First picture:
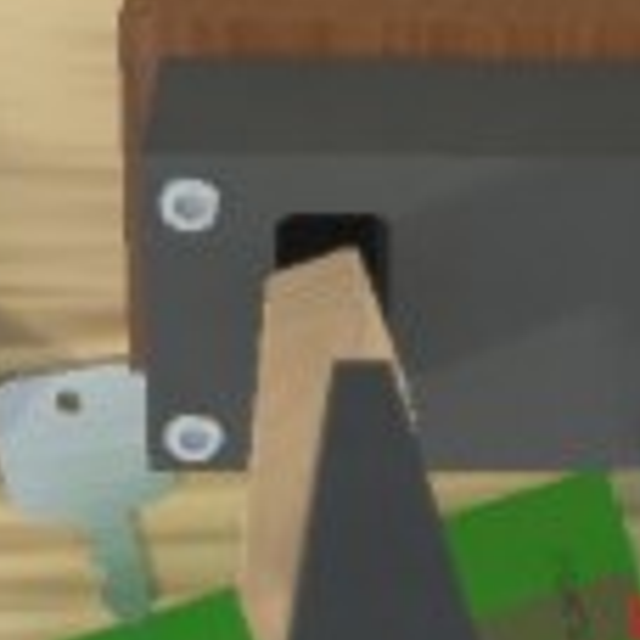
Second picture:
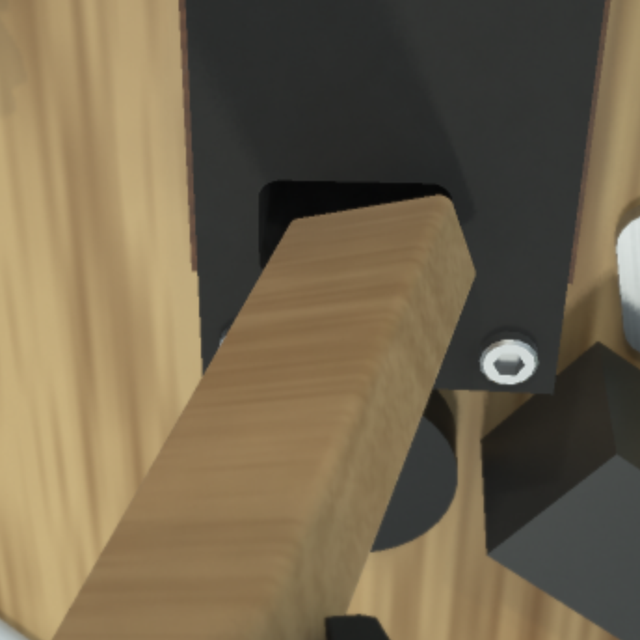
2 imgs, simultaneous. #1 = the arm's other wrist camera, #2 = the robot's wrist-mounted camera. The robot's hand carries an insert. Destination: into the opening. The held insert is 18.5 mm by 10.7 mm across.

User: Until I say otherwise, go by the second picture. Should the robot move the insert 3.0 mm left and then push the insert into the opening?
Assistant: Not yet. Swing the insert's rear end 13 deg right, pivoting on its tip. Twist it 20 deg clockwise, as seen from its rear end. Then make that move, and guide it straight in.
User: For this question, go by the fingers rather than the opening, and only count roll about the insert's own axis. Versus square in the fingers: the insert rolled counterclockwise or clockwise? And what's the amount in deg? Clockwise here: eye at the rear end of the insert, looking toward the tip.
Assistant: 20 deg counterclockwise
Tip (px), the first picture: (337, 338)
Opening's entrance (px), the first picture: (331, 296)
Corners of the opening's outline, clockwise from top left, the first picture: (274, 212), (392, 213), (386, 376), (273, 376)
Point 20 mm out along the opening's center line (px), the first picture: (335, 391)
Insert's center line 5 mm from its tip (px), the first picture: (338, 351)
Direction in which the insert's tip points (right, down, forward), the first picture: [-0.05, -0.16, 0.99]
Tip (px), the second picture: (380, 250)
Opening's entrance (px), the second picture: (353, 233)
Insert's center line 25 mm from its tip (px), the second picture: (313, 391)
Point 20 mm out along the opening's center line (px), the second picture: (346, 342)
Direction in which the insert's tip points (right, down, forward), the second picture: [0.39, -0.57, 0.72]
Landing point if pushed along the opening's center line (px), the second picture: (381, 229)
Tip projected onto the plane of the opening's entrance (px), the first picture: (336, 319)
